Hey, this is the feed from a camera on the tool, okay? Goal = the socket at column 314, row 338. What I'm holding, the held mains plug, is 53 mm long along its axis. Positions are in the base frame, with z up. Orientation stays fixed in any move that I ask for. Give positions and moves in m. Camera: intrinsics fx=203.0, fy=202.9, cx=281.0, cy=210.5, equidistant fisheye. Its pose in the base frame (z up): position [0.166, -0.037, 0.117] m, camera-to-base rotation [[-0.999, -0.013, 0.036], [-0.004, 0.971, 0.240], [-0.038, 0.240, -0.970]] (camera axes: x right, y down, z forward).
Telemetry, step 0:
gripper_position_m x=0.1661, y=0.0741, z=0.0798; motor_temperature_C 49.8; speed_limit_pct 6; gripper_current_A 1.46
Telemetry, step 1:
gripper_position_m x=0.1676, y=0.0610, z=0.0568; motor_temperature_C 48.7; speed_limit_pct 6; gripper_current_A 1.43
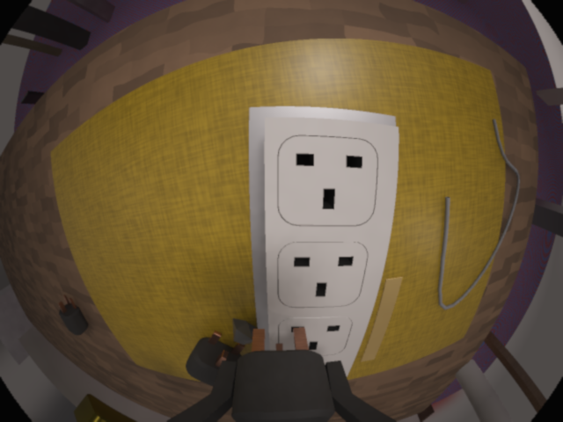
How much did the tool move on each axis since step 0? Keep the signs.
x=0.0015, y=-0.0131, z=-0.0230
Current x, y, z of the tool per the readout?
x=0.1676, y=0.0610, z=0.0568
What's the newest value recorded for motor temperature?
48.7 C
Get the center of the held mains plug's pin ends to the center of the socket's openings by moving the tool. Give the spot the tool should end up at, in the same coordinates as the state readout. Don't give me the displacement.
x=0.1458, y=0.0682, z=0.0502
